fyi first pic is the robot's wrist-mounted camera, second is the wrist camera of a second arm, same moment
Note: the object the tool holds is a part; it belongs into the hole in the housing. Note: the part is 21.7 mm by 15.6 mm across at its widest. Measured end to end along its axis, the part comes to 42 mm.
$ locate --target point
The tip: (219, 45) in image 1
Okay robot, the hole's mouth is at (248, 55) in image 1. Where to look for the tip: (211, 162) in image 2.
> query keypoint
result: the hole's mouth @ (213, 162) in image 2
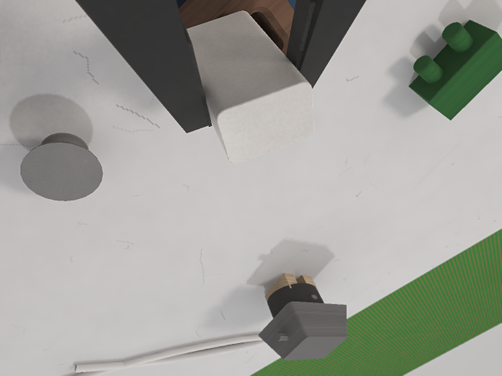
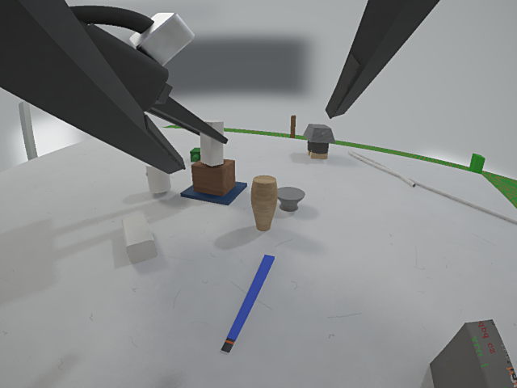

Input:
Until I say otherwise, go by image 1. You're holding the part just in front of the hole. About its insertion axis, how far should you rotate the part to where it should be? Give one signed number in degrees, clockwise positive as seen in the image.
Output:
-26°
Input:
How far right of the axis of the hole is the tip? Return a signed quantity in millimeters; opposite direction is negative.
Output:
-10
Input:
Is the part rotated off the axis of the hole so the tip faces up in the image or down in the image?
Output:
Up
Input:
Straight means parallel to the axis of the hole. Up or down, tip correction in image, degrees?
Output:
Down 2°
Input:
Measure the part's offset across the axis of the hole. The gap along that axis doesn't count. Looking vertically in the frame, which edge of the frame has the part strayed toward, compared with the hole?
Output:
The top edge
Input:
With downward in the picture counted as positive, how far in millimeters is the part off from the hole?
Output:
-6 mm
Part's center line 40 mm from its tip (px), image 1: (264, 119)
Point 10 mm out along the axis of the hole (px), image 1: (258, 68)
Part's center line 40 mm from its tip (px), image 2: (211, 123)
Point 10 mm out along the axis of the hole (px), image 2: (212, 153)
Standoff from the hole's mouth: 4 mm
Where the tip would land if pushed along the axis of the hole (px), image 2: (212, 166)
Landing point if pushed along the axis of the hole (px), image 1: (216, 41)
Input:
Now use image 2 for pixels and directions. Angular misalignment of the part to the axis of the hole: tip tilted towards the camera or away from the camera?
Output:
Towards
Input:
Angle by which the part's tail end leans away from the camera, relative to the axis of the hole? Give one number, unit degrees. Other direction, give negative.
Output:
2
